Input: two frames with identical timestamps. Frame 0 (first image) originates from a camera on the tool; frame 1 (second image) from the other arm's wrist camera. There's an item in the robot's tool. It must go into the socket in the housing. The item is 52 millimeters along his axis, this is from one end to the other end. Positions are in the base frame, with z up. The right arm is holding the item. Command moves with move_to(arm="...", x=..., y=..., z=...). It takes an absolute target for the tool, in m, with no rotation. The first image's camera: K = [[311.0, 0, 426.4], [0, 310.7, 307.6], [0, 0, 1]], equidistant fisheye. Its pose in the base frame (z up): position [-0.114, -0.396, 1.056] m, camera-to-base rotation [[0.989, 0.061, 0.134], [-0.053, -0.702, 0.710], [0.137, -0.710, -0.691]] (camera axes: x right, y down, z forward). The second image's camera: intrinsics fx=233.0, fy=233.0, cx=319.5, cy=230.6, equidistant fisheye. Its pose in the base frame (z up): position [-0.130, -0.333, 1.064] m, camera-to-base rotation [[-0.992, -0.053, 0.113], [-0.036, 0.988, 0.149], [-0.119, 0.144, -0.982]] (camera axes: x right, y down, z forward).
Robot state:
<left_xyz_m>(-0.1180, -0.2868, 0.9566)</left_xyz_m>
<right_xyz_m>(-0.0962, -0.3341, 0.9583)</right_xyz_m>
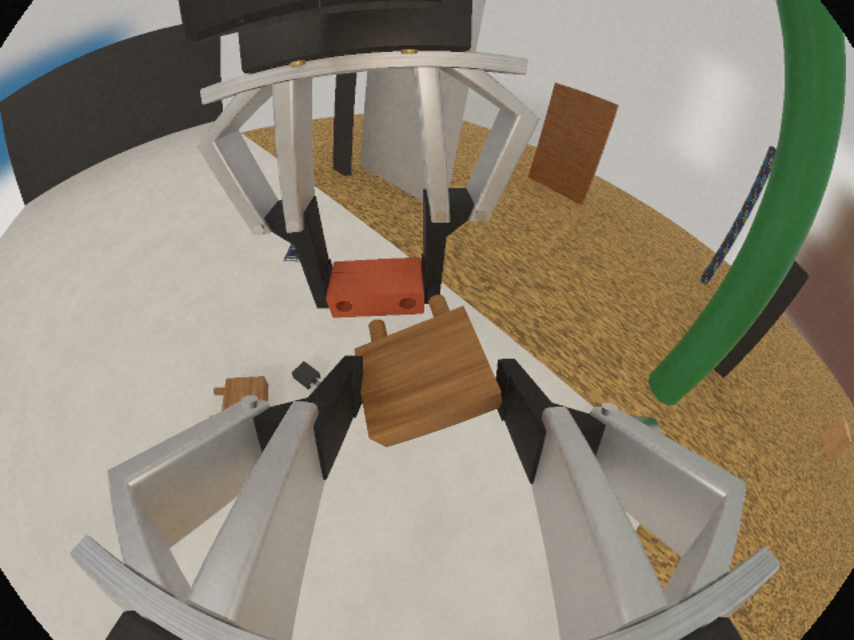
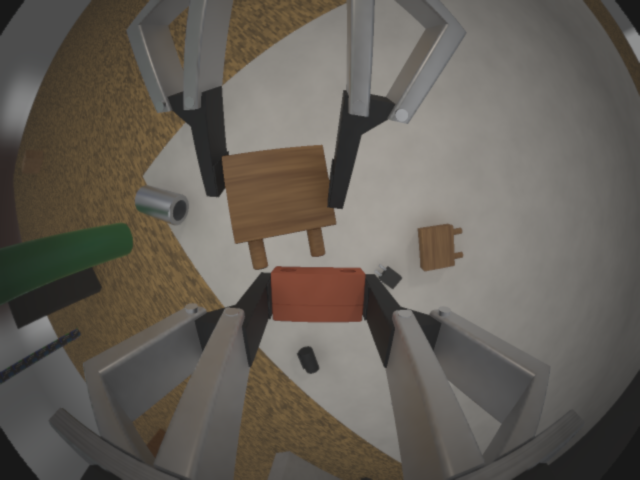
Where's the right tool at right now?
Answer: (-0.0962, -0.3341, 0.9583)

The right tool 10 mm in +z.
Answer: move_to(arm="right", x=-0.0962, y=-0.3341, z=0.9683)
